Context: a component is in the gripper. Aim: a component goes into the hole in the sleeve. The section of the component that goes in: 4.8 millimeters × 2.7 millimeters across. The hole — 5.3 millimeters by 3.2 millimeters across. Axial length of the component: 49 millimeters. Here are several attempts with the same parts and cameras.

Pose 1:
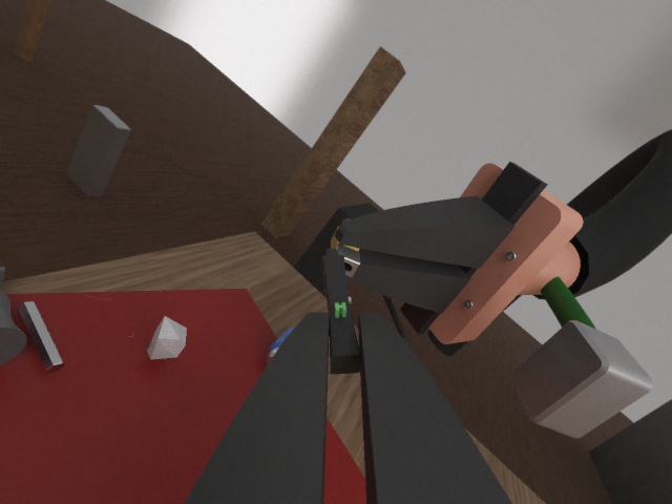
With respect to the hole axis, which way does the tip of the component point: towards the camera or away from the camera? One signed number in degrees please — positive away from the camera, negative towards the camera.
-2.5

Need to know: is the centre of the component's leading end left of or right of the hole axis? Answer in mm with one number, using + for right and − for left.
-5.1

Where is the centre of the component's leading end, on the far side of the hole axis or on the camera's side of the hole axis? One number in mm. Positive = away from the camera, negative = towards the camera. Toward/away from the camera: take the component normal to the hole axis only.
-7.0

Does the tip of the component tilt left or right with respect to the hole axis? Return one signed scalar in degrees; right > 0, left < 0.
-5.4

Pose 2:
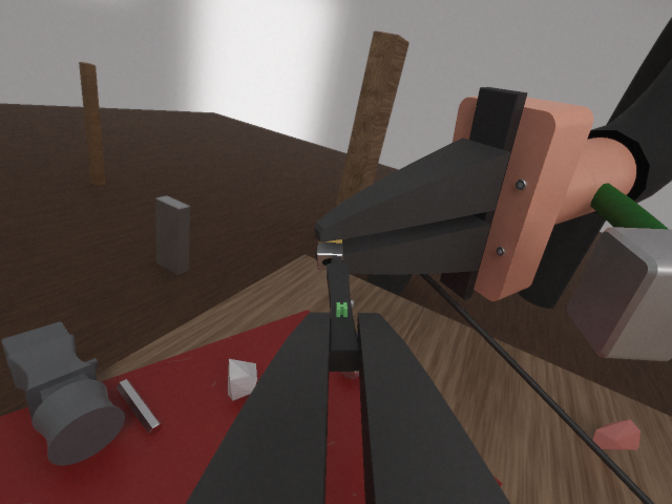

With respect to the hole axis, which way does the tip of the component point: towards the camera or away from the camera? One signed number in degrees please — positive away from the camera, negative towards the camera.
4.0

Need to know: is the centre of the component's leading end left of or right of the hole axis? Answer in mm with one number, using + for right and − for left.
2.5

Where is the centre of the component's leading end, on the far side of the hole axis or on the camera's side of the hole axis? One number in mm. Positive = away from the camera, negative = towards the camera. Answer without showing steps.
-0.7

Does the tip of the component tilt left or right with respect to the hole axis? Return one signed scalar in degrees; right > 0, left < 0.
-2.4

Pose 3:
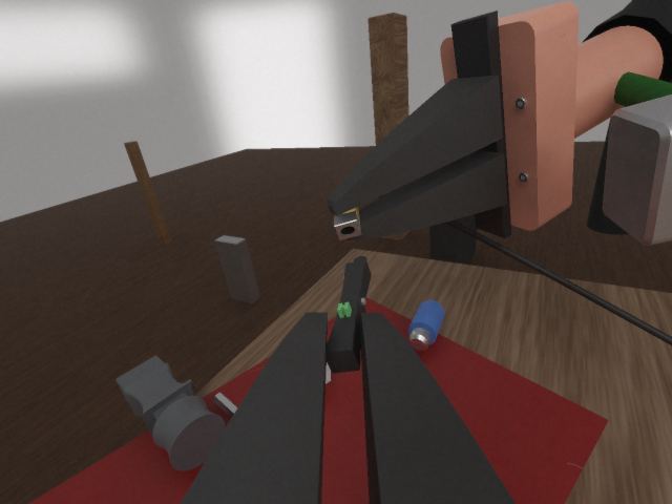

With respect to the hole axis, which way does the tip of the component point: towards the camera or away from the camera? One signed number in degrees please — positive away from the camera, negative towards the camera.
2.6

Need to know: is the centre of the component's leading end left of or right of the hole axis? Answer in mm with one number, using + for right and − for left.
4.1

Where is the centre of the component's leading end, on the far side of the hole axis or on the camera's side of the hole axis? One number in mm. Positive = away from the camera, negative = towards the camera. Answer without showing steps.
4.3

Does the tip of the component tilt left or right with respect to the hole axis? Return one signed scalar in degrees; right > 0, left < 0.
8.1

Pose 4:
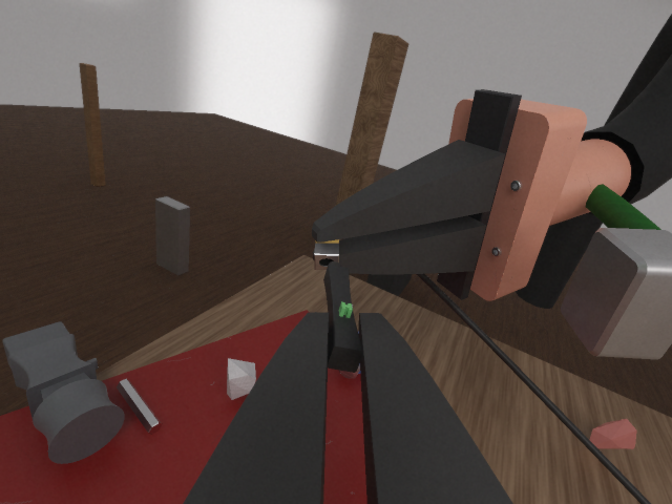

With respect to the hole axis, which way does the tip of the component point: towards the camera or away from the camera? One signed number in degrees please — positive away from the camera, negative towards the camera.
6.0

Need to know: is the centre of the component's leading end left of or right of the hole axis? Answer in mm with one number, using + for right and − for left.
3.1

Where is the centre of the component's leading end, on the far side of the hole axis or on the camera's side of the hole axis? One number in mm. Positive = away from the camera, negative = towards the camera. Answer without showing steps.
-0.6

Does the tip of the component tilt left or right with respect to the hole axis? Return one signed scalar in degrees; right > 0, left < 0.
-3.2

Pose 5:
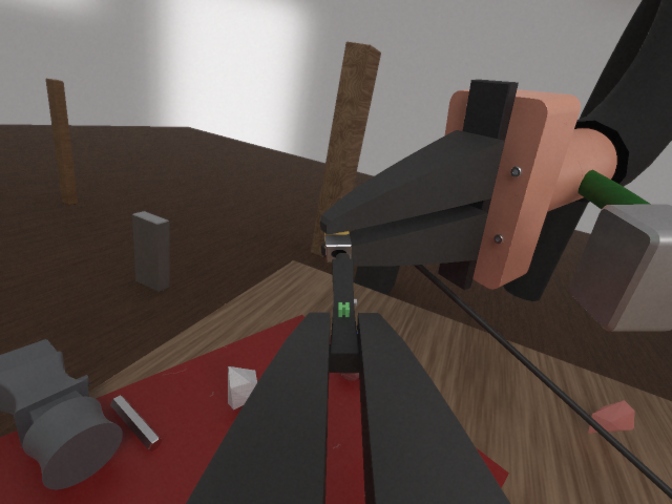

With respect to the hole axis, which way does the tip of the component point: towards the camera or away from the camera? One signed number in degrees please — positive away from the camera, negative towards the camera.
-0.9

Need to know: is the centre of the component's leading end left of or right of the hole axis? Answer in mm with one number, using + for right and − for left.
1.3

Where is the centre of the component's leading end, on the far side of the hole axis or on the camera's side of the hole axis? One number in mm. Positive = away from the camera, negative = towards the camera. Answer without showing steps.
0.2

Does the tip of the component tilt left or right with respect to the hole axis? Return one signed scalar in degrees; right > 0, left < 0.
4.2

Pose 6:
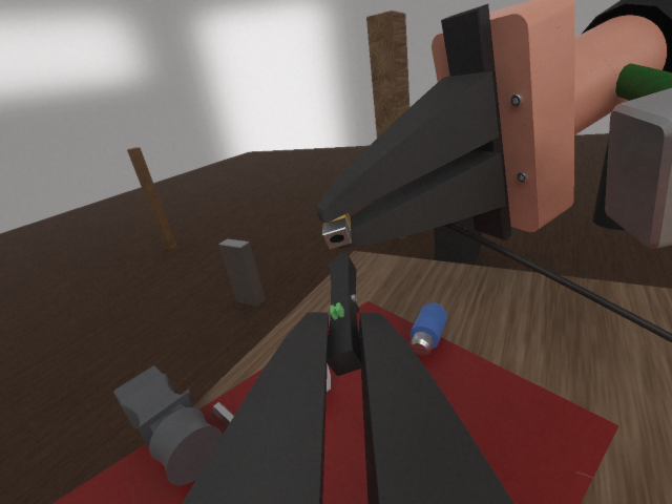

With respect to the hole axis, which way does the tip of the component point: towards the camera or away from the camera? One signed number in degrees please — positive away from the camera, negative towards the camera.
0.0

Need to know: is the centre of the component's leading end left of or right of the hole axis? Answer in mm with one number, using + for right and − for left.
2.1

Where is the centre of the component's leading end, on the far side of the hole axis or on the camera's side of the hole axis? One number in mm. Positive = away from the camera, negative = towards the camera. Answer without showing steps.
2.9

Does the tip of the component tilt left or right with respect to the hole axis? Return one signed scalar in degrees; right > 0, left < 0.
0.0

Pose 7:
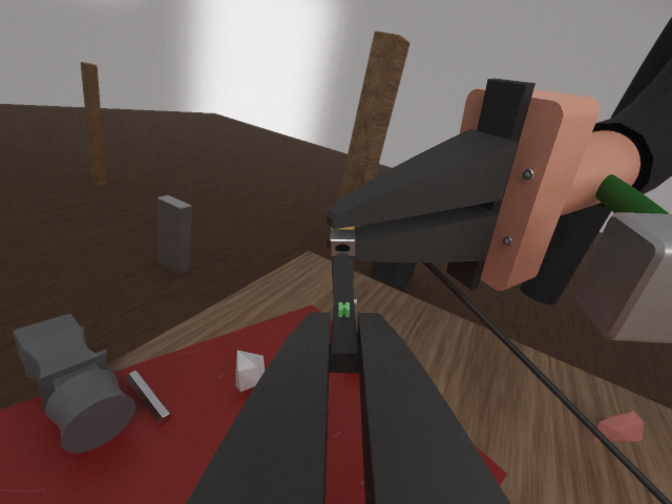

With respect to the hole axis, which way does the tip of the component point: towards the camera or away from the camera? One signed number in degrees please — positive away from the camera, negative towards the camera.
0.0

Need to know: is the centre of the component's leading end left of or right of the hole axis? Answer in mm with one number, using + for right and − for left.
0.0

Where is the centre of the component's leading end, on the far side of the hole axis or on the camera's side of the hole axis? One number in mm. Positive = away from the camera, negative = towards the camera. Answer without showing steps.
0.0

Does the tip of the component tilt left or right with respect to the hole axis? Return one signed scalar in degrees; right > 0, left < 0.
0.0

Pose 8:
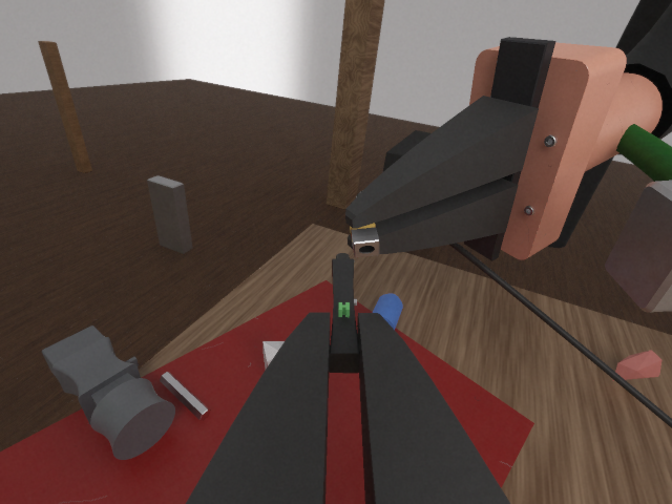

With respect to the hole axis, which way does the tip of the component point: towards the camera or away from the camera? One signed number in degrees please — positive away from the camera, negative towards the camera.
7.4

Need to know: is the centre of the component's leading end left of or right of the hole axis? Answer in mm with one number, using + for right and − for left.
-9.0

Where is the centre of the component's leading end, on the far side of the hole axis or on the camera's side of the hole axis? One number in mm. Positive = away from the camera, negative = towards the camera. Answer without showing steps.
0.3

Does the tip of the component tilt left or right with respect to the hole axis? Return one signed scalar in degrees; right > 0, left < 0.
2.8
